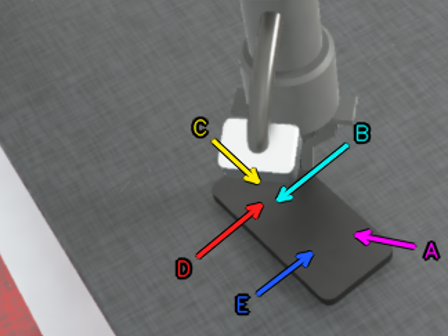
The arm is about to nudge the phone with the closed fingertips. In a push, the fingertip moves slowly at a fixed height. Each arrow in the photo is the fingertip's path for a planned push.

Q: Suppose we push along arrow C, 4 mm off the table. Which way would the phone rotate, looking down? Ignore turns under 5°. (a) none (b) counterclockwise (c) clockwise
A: a
